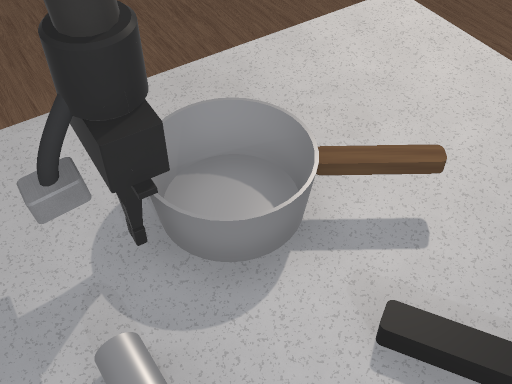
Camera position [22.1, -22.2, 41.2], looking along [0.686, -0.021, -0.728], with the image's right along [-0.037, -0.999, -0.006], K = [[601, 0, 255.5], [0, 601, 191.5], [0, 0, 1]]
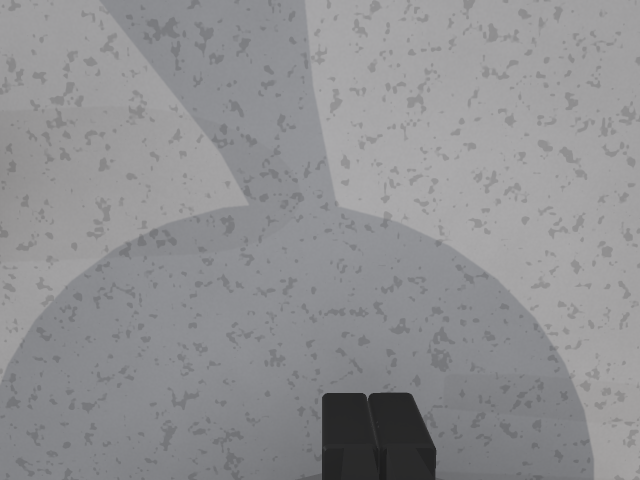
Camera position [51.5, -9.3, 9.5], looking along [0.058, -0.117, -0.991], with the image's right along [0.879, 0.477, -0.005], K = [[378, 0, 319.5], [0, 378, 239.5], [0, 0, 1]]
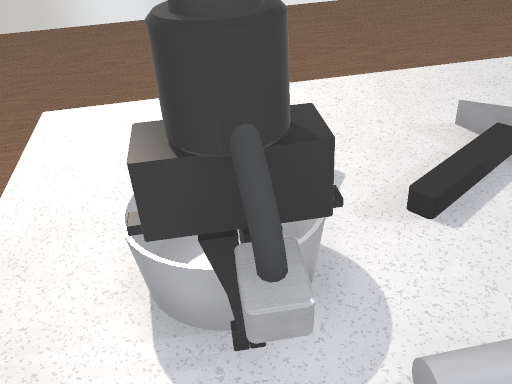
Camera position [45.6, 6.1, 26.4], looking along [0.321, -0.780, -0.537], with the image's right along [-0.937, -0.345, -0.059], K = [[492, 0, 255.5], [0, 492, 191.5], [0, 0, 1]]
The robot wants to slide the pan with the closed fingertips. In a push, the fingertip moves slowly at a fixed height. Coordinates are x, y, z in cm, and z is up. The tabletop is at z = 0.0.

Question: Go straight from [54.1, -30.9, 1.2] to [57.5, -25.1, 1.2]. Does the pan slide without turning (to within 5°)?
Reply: Yes.
